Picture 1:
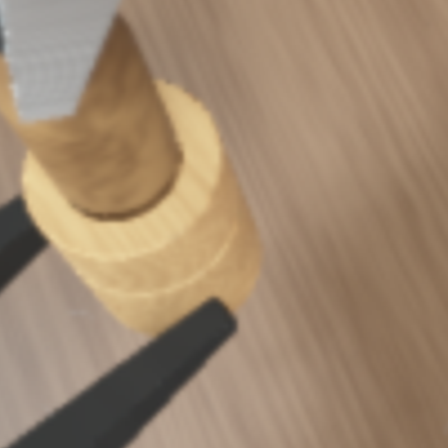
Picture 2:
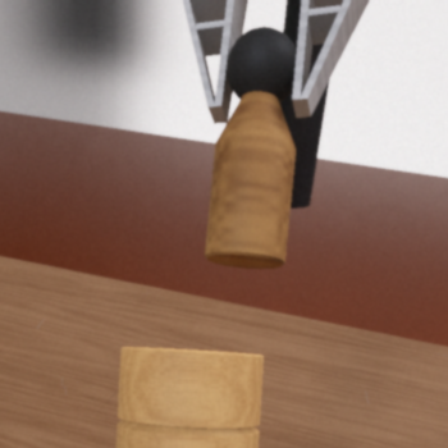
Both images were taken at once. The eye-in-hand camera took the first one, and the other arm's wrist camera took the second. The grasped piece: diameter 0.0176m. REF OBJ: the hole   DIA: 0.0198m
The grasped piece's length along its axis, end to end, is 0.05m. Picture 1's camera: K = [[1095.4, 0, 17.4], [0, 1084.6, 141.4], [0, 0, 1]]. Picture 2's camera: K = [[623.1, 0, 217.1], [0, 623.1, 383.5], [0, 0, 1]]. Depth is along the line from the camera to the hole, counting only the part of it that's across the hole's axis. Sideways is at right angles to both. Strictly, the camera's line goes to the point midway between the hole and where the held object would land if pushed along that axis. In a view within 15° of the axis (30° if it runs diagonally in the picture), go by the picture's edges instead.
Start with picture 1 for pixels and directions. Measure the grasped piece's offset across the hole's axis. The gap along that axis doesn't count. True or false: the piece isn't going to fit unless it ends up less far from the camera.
False
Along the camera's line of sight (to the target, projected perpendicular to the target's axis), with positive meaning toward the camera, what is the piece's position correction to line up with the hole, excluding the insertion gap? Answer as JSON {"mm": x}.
{"mm": -10.3}
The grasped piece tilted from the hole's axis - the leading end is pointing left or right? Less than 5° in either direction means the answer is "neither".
neither
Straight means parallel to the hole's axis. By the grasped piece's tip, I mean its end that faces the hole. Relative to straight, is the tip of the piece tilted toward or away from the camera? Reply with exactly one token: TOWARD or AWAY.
AWAY
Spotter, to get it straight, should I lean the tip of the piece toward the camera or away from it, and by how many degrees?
Toward the camera, 2°
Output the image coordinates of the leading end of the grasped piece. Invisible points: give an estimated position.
(113, 154)
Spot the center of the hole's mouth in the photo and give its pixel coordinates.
(119, 163)
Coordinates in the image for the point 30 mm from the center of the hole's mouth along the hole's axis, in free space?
(58, 63)
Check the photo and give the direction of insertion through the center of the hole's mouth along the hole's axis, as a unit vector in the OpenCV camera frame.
[0.34, 0.45, 0.82]
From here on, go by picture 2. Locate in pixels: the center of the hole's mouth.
(192, 351)
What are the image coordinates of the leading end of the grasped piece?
(244, 262)
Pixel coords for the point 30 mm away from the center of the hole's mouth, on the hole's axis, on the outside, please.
(200, 214)
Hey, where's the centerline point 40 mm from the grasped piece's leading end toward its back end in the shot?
(261, 78)
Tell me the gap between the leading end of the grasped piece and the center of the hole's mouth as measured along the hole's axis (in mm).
20.1 mm
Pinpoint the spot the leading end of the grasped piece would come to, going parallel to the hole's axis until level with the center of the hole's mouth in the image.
(239, 353)
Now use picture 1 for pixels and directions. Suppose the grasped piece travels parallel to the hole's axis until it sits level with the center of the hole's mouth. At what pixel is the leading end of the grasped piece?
(149, 214)
